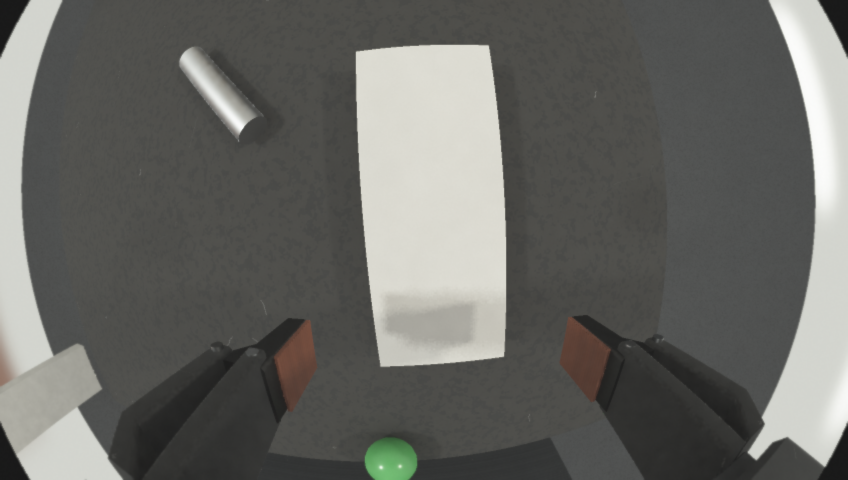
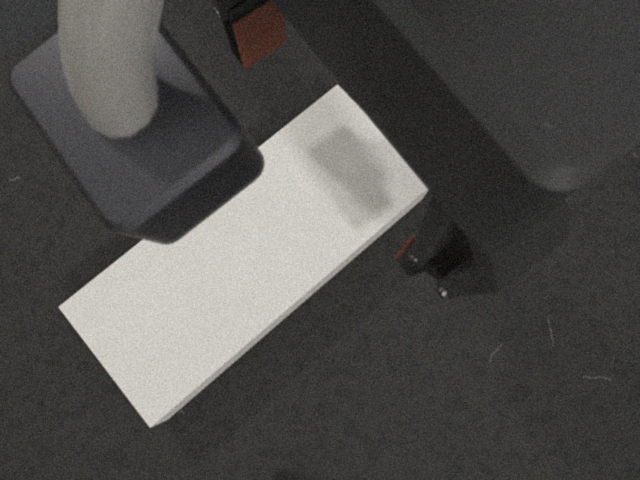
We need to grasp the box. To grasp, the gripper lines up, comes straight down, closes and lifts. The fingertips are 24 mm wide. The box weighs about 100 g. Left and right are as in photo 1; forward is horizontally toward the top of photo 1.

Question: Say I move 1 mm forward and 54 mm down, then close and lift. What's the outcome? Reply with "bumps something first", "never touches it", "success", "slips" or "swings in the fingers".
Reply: success

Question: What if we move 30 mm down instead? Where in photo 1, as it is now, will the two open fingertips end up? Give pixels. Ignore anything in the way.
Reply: (332, 317) and (539, 316)

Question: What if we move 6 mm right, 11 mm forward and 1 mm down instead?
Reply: (324, 322) and (576, 317)

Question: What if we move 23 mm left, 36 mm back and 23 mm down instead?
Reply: (299, 376) and (496, 381)

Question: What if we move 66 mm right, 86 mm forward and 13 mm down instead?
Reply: (470, 136) and (660, 162)

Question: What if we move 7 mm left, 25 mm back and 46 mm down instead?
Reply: (333, 344) and (513, 344)

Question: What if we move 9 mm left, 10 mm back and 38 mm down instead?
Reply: (323, 327) and (517, 327)

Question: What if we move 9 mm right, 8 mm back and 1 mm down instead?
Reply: (337, 360) and (576, 352)

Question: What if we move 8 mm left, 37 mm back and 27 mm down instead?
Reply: (326, 377) and (519, 376)
